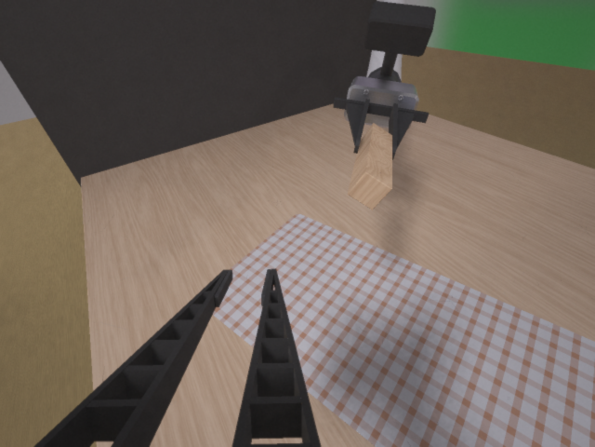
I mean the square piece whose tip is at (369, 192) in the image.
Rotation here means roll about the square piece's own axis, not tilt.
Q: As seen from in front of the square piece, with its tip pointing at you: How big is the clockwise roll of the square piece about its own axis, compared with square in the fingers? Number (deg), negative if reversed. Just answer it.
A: 23
